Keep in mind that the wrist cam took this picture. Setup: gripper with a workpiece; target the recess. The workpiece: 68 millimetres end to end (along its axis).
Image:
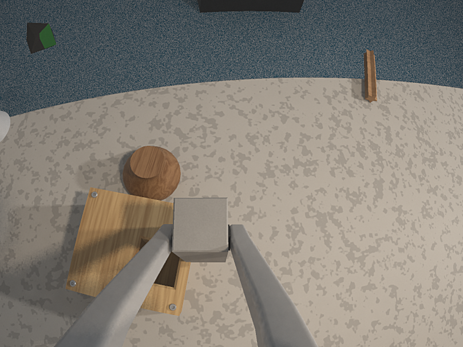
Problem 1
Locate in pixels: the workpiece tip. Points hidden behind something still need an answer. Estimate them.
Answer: (205, 242)

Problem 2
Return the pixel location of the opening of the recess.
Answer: (157, 262)

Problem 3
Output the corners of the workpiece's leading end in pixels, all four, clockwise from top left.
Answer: (187, 224), (224, 224), (224, 261), (187, 261)

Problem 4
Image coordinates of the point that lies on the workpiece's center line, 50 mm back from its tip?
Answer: (202, 230)

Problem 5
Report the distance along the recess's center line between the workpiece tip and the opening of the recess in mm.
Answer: Hard to tell when looking along the axis: probably 0 to 11 mm. A side view would help.

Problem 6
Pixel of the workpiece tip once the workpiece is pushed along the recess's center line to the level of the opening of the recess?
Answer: (205, 244)

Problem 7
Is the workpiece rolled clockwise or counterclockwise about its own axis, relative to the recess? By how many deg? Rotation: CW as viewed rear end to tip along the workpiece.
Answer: Counterclockwise, 10°

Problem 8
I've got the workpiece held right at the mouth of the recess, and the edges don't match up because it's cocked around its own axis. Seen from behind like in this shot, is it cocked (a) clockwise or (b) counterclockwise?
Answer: b

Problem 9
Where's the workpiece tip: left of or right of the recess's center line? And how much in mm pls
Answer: Right, 35.1 mm

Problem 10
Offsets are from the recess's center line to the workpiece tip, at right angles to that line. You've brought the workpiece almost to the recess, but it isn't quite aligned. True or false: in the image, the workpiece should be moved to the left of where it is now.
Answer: True

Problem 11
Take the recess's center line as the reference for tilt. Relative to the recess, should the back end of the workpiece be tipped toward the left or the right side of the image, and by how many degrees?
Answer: Toward the right side, 5 degrees

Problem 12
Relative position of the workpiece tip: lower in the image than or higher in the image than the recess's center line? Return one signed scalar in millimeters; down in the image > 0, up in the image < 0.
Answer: -14.2

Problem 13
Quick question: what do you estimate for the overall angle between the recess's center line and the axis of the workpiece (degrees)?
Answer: 5°
